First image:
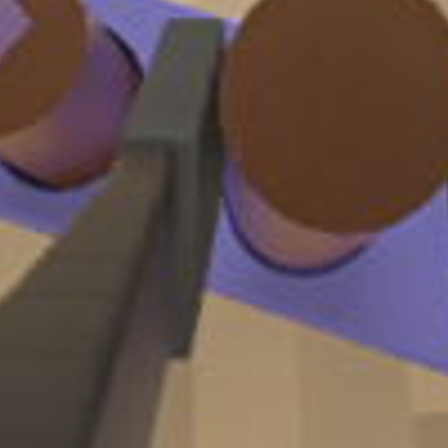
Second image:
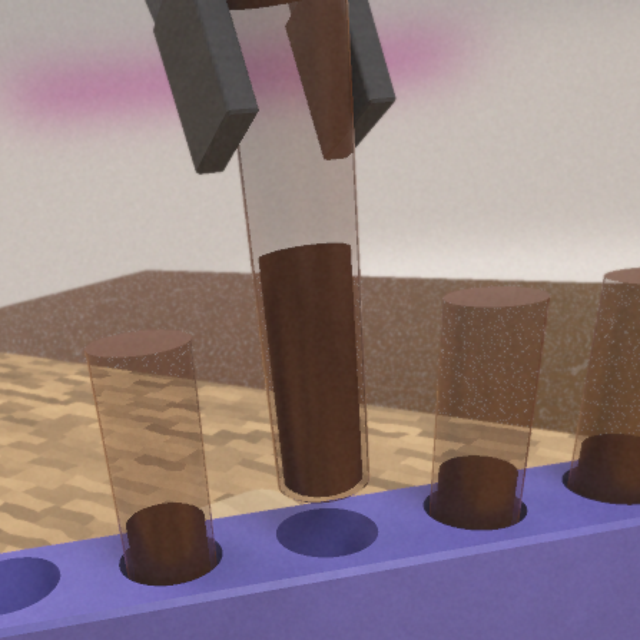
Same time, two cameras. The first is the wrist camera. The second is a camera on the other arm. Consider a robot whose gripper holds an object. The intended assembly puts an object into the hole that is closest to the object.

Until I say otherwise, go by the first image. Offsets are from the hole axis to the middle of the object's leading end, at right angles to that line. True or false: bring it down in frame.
False
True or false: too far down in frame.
True
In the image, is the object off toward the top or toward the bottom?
Bottom
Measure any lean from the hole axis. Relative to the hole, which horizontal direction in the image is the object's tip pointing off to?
Left
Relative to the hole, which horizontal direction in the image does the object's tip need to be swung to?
Right
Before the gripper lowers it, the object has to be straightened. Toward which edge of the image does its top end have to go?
Left
